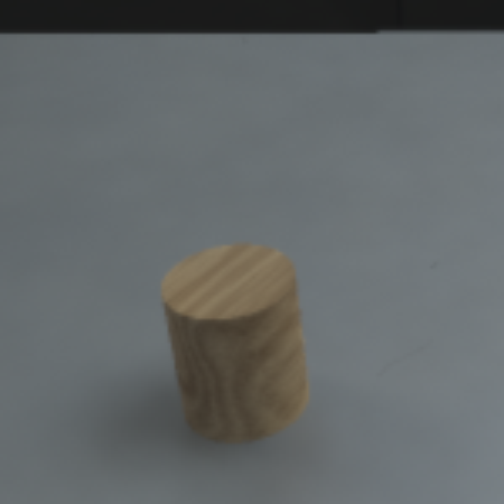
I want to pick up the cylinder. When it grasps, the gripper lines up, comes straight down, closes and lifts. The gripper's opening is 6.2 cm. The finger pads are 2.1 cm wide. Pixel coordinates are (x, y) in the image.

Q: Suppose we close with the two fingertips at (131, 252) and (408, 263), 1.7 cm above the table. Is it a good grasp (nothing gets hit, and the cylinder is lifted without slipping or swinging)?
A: No.
